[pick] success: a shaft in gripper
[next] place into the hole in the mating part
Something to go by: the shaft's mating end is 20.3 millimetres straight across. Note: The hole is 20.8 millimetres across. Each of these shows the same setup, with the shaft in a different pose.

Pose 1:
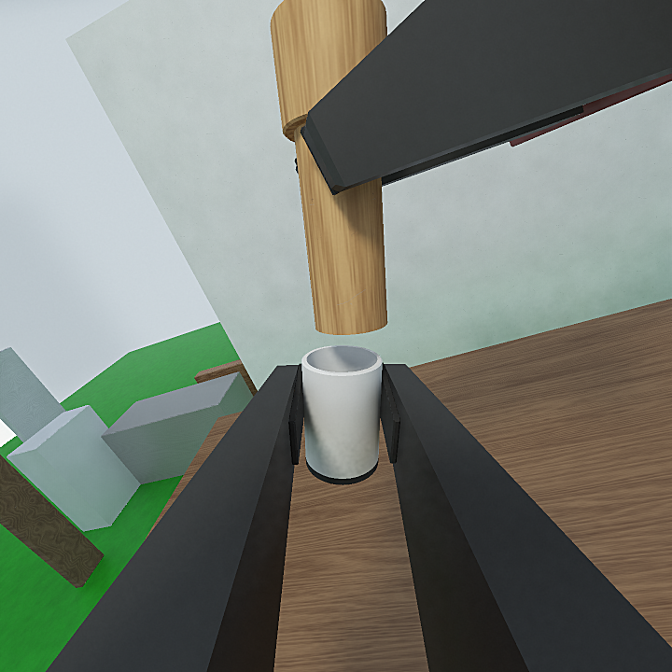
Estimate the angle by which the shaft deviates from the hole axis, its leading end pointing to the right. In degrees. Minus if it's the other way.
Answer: +4.6
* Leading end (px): (351, 324)
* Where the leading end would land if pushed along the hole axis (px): (350, 358)

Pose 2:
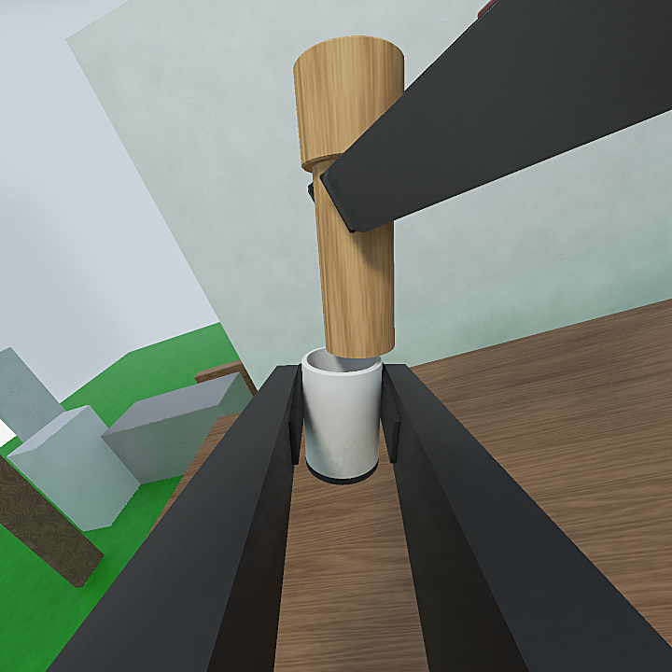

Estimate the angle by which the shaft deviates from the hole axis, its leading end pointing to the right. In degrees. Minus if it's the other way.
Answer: +3.2
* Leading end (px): (359, 345)
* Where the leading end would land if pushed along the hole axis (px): (359, 355)

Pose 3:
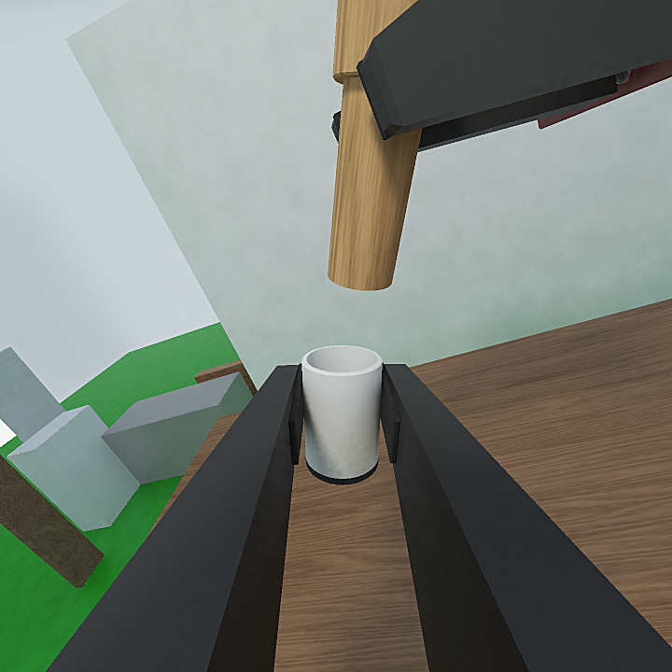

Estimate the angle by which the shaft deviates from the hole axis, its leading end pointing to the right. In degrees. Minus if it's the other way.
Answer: -6.3
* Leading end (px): (359, 277)
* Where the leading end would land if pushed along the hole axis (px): (358, 343)

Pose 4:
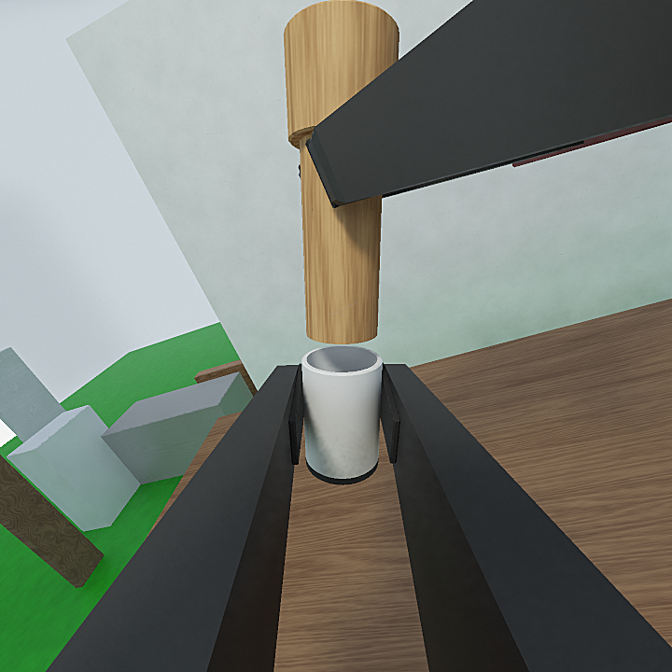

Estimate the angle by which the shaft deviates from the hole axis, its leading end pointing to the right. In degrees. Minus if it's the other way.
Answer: 0.0
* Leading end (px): (341, 332)
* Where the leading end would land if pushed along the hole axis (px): (341, 358)
